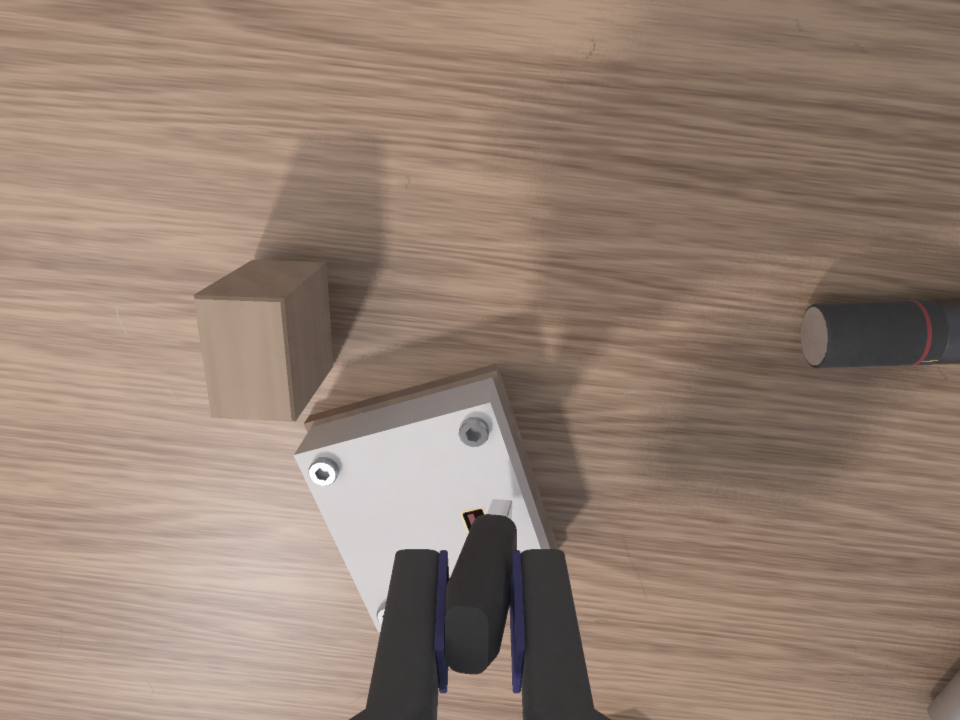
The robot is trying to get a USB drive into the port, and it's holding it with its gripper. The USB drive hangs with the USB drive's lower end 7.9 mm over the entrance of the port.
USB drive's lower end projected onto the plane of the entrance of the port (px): (502, 504)

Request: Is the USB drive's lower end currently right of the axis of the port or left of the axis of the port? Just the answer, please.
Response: Right

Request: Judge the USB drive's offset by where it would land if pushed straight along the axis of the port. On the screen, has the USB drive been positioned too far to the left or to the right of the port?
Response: It has been positioned too far to the right.
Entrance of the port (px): (479, 532)
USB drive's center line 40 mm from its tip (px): (469, 630)
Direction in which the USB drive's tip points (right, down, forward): [0.16, -0.17, 0.97]

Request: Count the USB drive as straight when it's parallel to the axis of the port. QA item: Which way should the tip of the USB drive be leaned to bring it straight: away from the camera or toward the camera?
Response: The tip should be leaned 11° toward the camera.

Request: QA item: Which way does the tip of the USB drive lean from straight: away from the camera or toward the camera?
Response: The tip leans 11° away from the camera.

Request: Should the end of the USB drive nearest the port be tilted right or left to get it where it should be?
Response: left

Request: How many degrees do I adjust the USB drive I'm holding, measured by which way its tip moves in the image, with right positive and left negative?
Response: -7°

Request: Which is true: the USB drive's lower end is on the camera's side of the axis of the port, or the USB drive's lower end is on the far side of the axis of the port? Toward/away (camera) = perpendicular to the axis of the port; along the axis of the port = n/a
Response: Camera's side
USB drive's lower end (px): (501, 524)

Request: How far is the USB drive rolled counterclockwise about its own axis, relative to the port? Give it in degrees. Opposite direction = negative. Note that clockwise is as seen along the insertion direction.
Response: -17

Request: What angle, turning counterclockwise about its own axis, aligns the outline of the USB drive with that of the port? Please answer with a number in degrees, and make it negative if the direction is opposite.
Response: +17
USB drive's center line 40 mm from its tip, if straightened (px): (497, 673)
